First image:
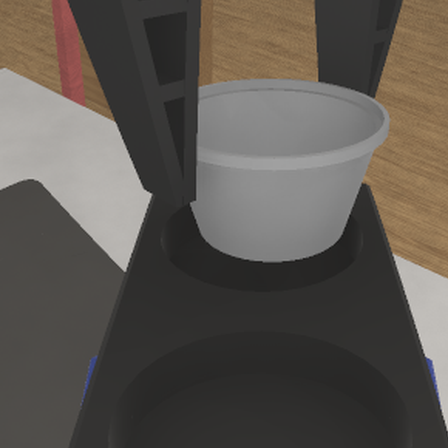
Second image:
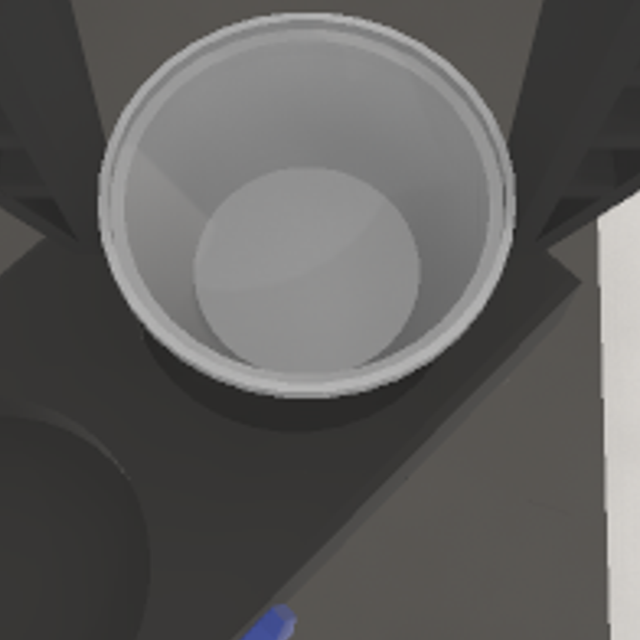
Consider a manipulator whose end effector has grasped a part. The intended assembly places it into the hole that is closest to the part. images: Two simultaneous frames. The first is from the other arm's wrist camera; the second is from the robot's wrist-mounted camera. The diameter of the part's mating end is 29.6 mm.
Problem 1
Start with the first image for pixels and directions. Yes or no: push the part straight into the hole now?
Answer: Yes. It's lined up and straight, so push it straight in.
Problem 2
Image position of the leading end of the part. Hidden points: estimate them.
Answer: (271, 222)
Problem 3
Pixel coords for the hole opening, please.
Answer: (262, 232)
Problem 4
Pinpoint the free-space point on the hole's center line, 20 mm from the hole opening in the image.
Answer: (262, 143)
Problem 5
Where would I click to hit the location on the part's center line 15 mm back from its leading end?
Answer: (271, 155)
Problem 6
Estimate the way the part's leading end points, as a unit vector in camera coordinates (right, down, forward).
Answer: [0.01, 0.93, 0.37]
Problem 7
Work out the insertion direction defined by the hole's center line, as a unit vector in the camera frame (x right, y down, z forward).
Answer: [0.01, 0.93, 0.37]
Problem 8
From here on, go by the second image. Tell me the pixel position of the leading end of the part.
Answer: (306, 271)
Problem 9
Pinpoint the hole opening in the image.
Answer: (296, 268)
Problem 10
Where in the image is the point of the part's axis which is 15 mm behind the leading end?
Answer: (306, 223)
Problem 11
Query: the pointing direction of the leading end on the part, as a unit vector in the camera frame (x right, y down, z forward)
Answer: [0.00, 0.40, 0.92]
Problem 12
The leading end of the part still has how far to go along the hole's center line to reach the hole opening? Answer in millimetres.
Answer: 2 mm
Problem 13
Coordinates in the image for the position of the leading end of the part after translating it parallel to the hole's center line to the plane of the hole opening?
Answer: (306, 278)
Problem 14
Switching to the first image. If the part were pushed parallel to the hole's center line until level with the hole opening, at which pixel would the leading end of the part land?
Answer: (271, 232)
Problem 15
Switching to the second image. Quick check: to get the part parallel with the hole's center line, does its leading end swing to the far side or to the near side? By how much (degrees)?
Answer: 0°
